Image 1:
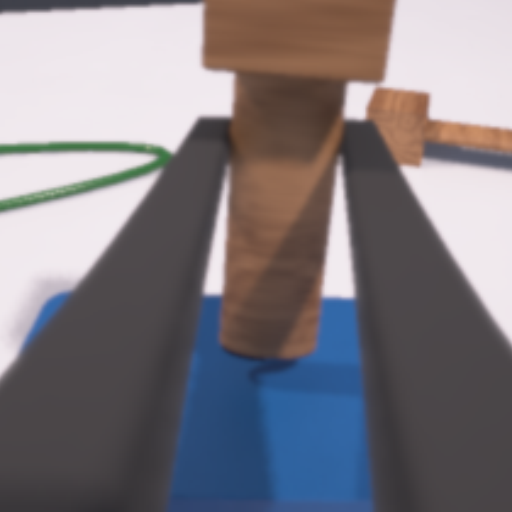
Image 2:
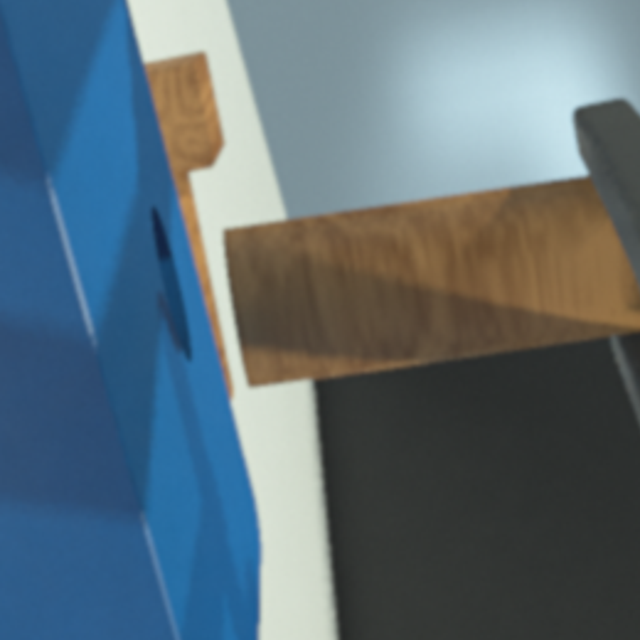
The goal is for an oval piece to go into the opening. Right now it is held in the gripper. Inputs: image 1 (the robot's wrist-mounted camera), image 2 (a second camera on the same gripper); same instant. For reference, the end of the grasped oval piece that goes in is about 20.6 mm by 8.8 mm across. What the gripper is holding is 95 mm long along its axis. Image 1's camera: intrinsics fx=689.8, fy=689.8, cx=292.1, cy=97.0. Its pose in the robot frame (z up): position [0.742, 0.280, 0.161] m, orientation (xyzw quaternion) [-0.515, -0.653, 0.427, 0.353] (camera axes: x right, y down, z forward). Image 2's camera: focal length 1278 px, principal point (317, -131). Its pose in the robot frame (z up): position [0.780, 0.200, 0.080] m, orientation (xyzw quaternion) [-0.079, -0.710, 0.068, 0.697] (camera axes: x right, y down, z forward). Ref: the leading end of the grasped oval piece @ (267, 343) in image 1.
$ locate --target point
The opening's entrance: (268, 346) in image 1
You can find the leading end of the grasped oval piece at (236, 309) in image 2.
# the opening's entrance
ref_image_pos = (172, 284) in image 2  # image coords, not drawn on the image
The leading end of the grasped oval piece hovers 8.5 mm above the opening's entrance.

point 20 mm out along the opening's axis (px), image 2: (329, 252)
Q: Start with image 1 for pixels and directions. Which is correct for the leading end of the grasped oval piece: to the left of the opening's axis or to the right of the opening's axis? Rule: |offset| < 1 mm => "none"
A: none
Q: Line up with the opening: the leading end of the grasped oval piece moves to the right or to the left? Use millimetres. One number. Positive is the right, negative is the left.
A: 0.2
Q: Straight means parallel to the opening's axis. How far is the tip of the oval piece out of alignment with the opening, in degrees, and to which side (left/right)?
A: 4 degrees, left
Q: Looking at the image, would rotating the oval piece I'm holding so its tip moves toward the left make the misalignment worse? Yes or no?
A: Yes
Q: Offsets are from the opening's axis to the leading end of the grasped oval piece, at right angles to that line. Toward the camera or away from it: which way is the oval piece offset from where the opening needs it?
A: Toward
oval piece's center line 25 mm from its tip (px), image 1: (276, 244)
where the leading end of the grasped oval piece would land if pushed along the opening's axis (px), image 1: (267, 373)
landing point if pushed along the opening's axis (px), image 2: (166, 323)
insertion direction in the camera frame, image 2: [-0.98, 0.21, 0.02]
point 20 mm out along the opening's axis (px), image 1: (269, 274)
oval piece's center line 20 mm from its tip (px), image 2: (404, 284)
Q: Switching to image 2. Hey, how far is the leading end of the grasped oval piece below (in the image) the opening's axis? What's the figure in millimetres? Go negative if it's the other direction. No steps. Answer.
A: 4.3
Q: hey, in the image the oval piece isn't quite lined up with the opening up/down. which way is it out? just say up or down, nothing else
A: down
